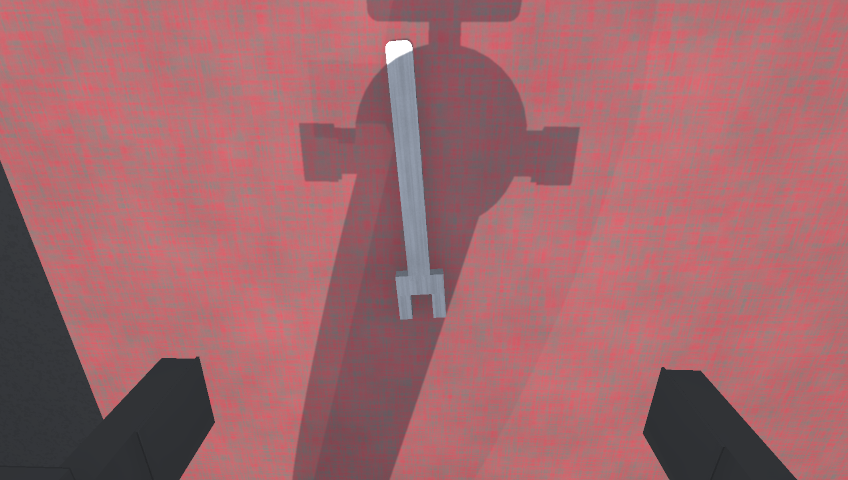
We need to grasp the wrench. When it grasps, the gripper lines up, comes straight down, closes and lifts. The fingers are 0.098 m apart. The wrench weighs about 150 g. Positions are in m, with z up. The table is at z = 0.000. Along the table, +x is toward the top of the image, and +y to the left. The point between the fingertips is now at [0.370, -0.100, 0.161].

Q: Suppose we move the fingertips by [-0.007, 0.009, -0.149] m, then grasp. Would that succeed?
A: No
